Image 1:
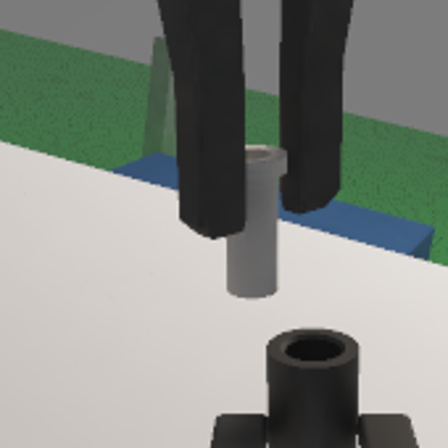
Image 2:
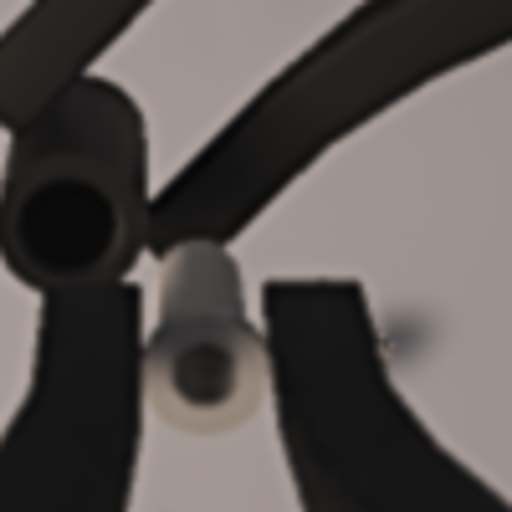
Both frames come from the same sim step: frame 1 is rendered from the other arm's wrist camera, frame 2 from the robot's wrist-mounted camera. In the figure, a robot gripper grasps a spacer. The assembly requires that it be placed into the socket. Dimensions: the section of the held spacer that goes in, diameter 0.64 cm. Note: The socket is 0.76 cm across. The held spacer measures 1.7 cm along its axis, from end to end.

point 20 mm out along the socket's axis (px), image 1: (314, 204)
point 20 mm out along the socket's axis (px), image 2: (59, 324)
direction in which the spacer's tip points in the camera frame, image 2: [-0.03, -0.21, 0.98]
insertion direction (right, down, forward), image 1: [0.00, 0.93, 0.36]
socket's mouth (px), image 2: (70, 227)
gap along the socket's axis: 11.1 mm
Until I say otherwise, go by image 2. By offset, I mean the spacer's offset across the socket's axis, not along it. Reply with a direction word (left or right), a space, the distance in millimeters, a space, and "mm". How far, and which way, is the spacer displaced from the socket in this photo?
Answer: right 10.2 mm
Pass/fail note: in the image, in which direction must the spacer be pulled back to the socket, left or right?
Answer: Left
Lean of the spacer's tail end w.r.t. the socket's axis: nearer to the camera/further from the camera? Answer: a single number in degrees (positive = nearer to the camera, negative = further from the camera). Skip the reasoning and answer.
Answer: 0
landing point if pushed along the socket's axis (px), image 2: (195, 229)
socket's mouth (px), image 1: (313, 347)
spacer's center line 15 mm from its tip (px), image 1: (251, 172)
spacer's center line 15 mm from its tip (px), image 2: (204, 362)
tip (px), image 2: (199, 280)
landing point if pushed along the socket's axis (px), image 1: (253, 369)
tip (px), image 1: (252, 288)
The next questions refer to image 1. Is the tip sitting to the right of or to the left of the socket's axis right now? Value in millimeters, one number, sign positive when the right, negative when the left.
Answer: -7.7
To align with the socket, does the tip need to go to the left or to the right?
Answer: right
